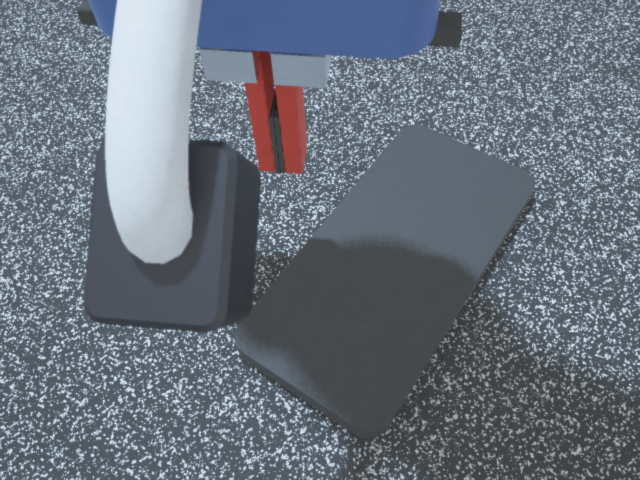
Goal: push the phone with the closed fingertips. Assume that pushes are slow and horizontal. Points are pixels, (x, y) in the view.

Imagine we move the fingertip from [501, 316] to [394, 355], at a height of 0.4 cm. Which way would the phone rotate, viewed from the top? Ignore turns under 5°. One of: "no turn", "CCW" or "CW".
CW
